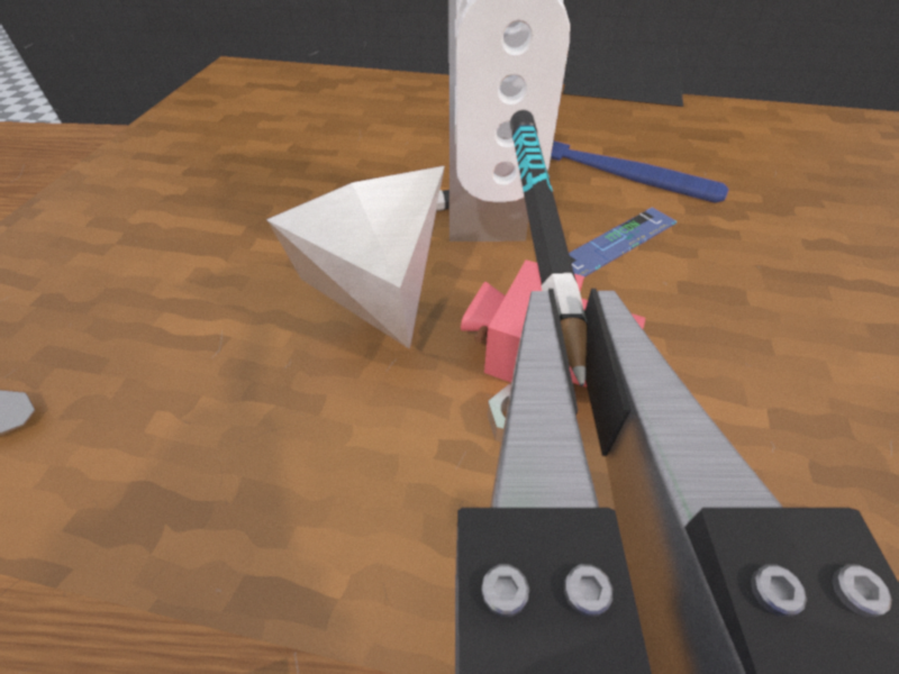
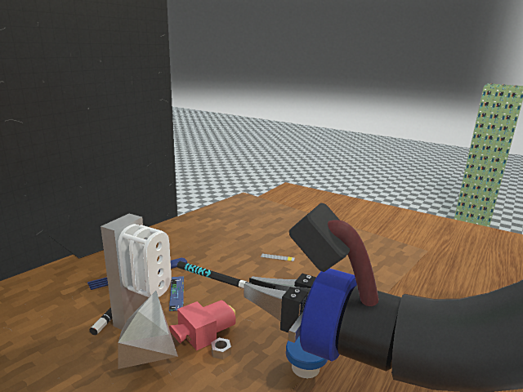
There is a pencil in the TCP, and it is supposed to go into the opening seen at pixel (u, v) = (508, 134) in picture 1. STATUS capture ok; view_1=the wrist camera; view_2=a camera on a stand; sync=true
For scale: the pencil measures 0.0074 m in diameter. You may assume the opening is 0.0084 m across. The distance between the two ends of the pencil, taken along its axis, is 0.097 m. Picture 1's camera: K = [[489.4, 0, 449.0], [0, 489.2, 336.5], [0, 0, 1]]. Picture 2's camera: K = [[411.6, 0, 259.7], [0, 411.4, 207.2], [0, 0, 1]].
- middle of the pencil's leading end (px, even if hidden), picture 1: (521, 120)
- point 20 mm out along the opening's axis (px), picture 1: (513, 163)
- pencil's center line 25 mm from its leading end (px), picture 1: (531, 164)
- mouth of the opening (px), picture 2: (160, 272)
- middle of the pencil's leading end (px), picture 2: (178, 264)
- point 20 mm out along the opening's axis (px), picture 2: (176, 277)
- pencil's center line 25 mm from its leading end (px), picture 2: (198, 270)
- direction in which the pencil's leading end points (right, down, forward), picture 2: [-0.89, -0.20, 0.41]
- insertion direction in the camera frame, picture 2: [-0.88, -0.20, 0.42]
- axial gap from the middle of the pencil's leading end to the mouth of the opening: 23.5 mm
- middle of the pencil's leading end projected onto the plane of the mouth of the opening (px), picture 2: (160, 258)
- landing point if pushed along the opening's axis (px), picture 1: (514, 87)

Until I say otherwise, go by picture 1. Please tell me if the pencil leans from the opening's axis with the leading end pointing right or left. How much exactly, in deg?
left, 1 deg

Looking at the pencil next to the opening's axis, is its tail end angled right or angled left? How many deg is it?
right, 1 deg

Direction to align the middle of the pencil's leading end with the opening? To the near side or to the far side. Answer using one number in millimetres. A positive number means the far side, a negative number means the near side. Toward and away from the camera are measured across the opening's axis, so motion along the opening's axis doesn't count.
15.3

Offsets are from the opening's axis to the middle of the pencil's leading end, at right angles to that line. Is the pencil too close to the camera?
Yes.

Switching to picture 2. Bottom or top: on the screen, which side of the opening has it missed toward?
top

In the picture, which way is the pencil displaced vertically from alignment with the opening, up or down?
Up
